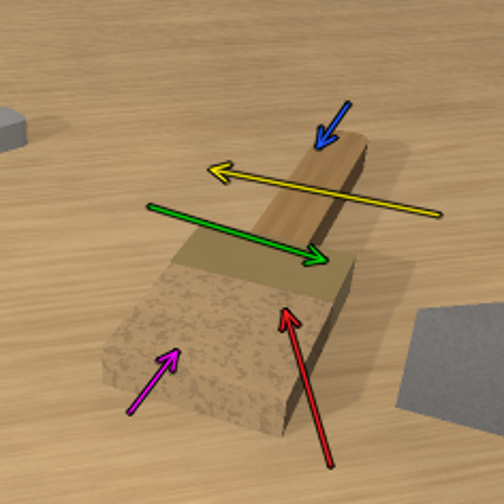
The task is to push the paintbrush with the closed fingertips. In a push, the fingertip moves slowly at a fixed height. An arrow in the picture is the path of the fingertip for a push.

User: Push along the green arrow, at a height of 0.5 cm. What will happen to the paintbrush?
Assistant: It slides, and turns clockwise by about 20° (seen from above).
